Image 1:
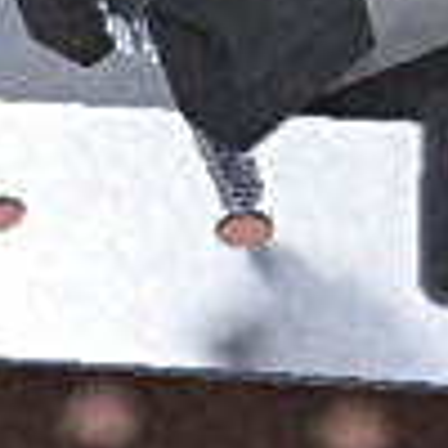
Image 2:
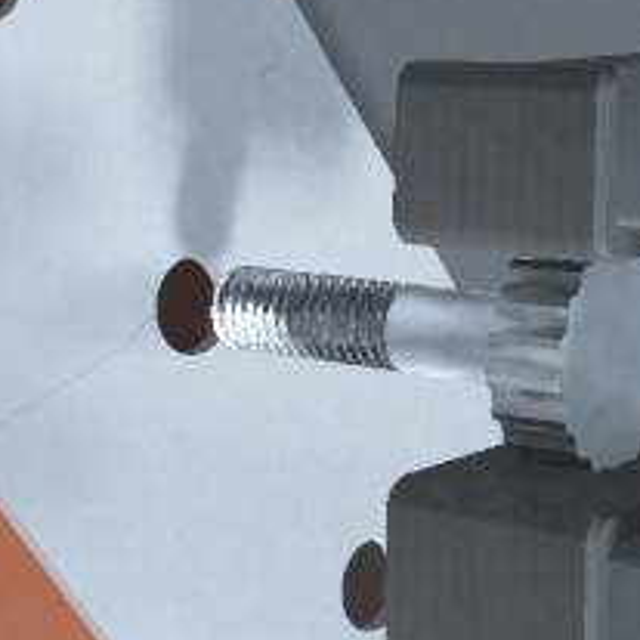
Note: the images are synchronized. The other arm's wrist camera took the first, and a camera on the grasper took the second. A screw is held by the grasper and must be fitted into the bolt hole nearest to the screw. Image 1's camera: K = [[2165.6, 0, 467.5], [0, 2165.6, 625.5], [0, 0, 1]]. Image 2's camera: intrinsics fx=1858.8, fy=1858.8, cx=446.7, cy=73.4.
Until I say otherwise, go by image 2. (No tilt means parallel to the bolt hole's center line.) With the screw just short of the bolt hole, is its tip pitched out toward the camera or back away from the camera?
Out toward the camera

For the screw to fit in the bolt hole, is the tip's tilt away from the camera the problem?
No

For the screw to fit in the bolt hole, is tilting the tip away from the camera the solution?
Yes

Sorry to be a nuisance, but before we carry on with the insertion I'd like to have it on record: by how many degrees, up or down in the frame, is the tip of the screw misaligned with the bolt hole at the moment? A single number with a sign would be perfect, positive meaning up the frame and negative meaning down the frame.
+4°
